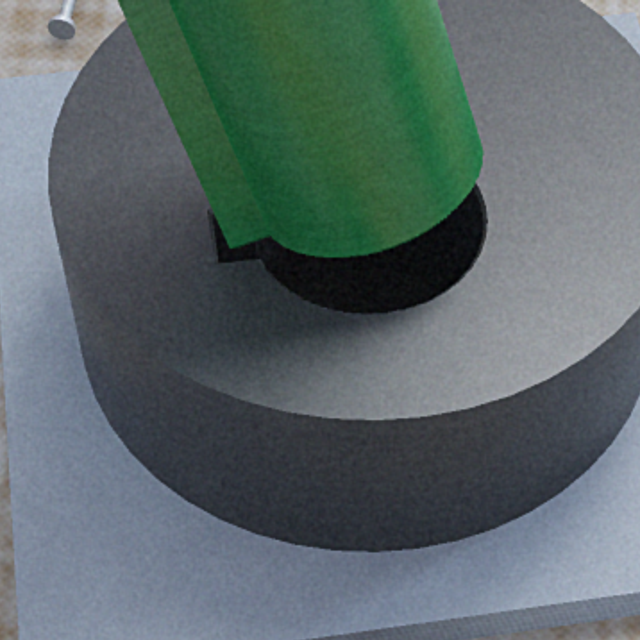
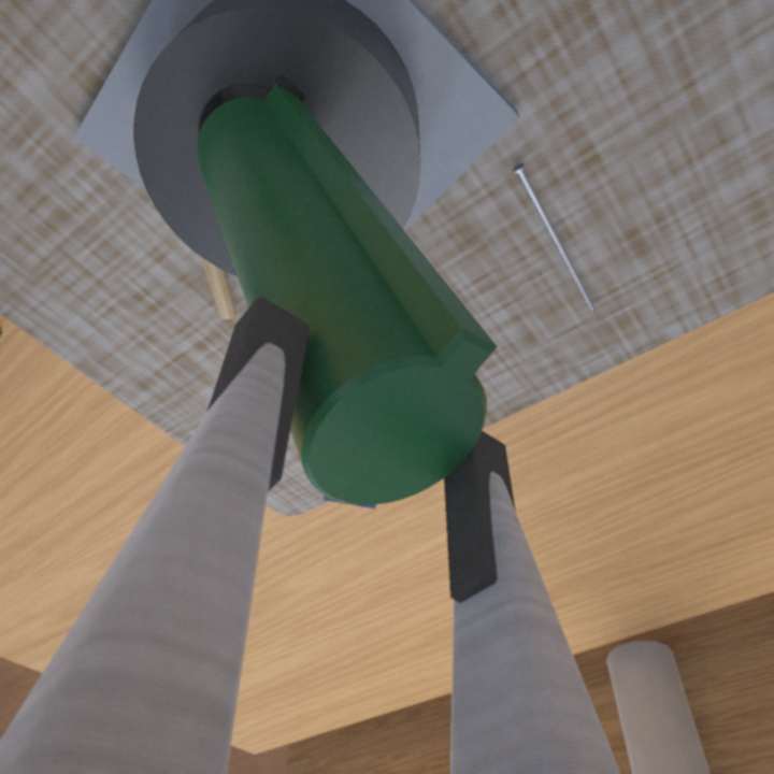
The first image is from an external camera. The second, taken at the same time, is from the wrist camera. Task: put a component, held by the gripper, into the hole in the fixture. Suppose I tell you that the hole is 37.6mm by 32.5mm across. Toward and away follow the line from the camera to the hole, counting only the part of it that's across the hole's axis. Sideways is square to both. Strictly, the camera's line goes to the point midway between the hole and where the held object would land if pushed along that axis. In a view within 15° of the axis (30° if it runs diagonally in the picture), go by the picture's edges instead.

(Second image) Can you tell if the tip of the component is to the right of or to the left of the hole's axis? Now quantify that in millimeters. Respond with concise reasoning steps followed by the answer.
Tip at [250, 151], hole at [252, 140]
Gap along the axis ≈ 5.8 mm
Pushed straight in, it lands at [253, 144]
Its miss has a component of 2.4 px to the right
Scale that way ≈ 3.4 px/mm
Offset = 2.4 / 3.4 = 0.7 mm
So: Right, 0.7 mm

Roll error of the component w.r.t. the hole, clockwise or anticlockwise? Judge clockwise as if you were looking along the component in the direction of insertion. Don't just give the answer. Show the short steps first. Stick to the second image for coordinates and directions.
Across its tip, its midline runs from [222, 199] to [279, 100]
Matched to the hole, that would run from [219, 197] to [282, 103]
So it's rolled about 4° anticlockwise
So: Anticlockwise

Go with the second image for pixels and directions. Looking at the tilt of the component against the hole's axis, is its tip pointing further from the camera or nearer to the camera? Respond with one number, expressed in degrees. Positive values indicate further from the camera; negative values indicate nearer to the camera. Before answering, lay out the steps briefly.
Tip at [250, 151]
50 mm back along its center line: [286, 221]
If it were straight, that would be at [214, 232]
The difference has a component of 35.3 px nearer to the camera
At about 3.46 px/mm, that's 35.3 / 3.46 = 10.2 mm
Its rear end leans asin(10.2 / 50) = 12° that way, so its tip points further from the camera
So: 12

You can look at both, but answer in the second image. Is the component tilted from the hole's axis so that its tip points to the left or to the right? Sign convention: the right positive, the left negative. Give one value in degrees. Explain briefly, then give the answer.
Tip at [250, 151]
50 mm back along its center line: [286, 221]
If it were straight, that would be at [214, 232]
The difference has a component of 60.8 px to the right
At about 4.17 px/mm, that's 60.8 / 4.17 = 14.6 mm
Its rear end leans asin(14.6 / 50) = 17° that way, so its tip points to the left
So: -17

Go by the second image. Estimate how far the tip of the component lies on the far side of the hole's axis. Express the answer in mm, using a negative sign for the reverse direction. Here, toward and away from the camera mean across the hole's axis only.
1.0
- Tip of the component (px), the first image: [372, 185]
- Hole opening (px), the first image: [367, 218]
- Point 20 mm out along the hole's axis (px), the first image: [368, 118]
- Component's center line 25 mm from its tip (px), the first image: [316, 33]
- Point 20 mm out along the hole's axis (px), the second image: [240, 167]
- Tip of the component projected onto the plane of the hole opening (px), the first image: [372, 212]

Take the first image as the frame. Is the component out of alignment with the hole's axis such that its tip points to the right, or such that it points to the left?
Right
